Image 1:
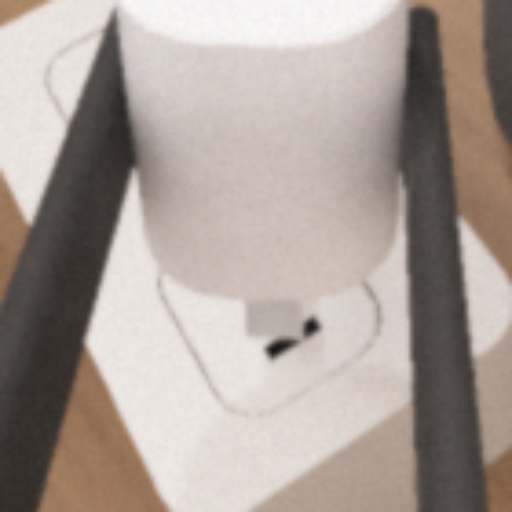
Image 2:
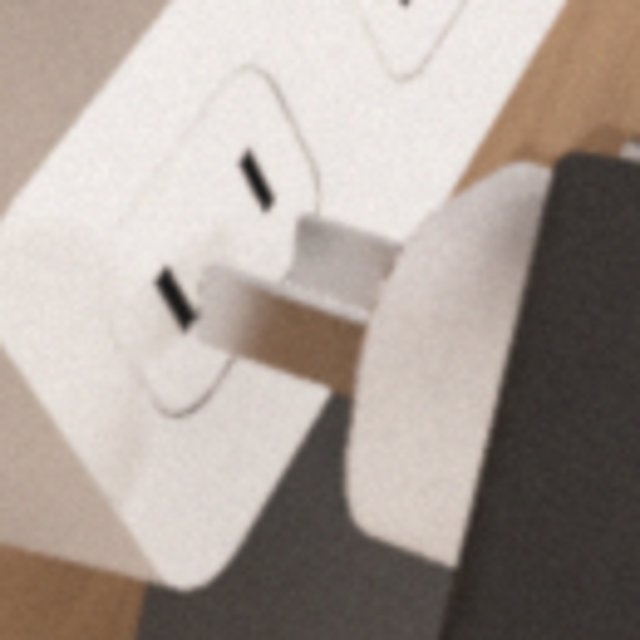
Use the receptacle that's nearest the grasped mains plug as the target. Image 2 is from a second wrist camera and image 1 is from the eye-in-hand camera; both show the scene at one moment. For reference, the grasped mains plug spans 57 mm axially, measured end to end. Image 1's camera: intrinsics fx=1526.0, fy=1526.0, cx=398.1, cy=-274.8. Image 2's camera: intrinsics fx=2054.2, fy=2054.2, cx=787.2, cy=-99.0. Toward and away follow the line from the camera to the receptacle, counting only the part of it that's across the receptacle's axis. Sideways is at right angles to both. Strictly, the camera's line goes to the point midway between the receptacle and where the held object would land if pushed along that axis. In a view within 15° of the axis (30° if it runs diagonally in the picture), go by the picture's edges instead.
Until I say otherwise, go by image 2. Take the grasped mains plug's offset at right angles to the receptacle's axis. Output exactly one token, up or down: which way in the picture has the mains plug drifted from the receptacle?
down
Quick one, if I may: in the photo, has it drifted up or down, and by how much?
Down, 2 mm
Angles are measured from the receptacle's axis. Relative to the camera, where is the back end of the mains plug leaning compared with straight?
Away from the camera
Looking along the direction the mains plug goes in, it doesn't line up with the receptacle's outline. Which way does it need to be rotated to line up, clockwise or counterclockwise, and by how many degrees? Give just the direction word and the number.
counterclockwise 30.8
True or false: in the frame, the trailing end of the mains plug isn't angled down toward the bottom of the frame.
False
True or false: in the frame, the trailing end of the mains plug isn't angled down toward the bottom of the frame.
False
